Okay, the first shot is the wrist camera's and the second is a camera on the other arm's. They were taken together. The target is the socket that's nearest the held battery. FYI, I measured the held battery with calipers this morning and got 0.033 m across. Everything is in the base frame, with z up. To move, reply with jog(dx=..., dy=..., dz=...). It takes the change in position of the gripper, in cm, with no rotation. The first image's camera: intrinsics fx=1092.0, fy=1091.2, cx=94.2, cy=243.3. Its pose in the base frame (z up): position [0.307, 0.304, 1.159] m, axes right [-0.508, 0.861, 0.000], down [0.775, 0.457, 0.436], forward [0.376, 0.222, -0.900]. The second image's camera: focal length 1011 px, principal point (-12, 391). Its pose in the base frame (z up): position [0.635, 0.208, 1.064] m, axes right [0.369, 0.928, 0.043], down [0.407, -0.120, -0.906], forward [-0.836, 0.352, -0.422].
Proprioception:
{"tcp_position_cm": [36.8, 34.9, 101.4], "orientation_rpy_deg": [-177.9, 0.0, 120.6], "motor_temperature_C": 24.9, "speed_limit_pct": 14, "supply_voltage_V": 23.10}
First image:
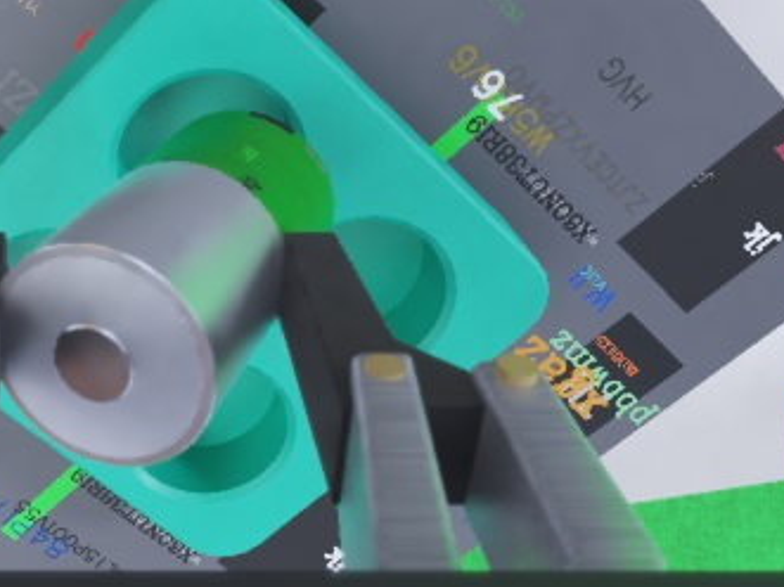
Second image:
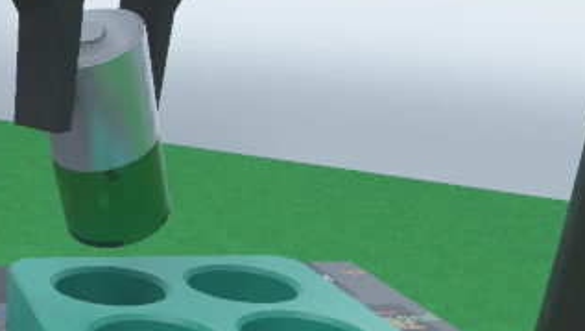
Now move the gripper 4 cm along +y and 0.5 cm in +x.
jog(dx=0.5, dy=4.0, dz=0.0)
